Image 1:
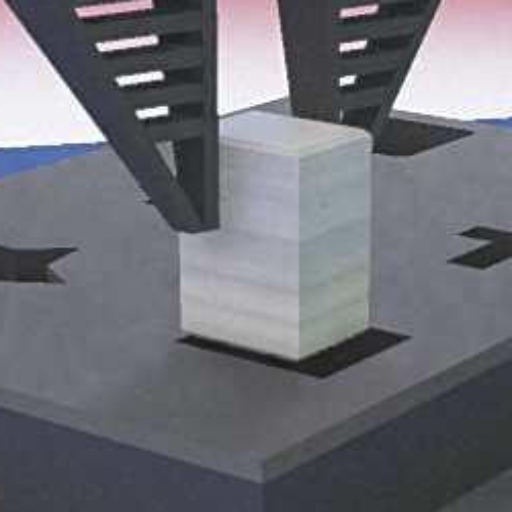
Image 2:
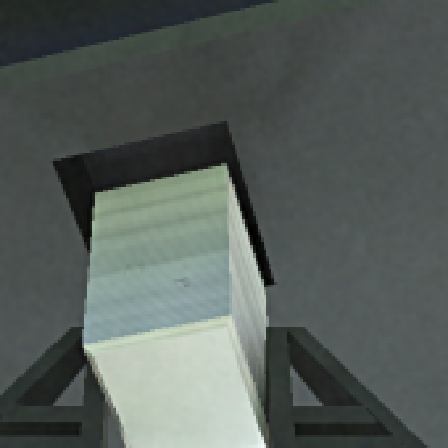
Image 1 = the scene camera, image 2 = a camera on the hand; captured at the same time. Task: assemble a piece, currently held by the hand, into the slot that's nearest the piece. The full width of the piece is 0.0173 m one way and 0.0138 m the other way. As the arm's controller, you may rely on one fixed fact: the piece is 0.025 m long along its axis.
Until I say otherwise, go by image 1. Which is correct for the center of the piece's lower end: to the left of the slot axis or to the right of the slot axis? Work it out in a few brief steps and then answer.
Leading end at (275, 334), slot at (294, 339)
Gap along the axis ≈ 0.5 mm
Pushed straight in, it lands at (275, 338)
Its miss has a component of 18.9 px left
Scale that way ≈ 8.46 px/mm
Offset = 18.9 / 8.46 = 2.2 mm
=> Left
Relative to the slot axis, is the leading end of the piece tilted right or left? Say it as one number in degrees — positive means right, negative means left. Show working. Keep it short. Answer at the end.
Leading end at (275, 334)
20 mm back along its center line: (274, 169)
If it were straight, that would be at (274, 169)
The difference has a component of 0.0 px left
At about 8.72 px/mm, that's 0.0 / 8.72 = 0.0 mm
Its tail end leans asin(0.0 / 20) = 0° that way
=> 0
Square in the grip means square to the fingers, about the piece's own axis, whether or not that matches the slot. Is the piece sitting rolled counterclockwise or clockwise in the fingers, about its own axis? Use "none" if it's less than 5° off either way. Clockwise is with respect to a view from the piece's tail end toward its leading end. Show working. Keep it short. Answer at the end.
Across its leading end, its midline runs from (222, 322) to (329, 348)
Square in the fingers, that would run from (235, 318) to (316, 352)
So it's rolled about 15° counterclockwise
=> Counterclockwise
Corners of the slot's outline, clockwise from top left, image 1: (173, 341), (268, 303), (413, 337), (322, 379)
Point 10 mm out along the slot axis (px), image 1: (294, 257)
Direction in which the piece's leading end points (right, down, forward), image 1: [0.00, 0.93, 0.37]
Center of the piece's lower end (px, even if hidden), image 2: (182, 239)
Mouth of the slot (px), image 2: (167, 224)
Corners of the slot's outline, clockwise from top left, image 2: (51, 160), (226, 121), (275, 284), (114, 317)
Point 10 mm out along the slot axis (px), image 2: (166, 285)
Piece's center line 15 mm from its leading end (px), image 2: (182, 333)
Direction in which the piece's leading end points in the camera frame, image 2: [0.00, -0.66, 0.75]
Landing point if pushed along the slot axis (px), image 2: (182, 236)
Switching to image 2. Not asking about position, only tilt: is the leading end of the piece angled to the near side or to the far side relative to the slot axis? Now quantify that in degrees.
0°
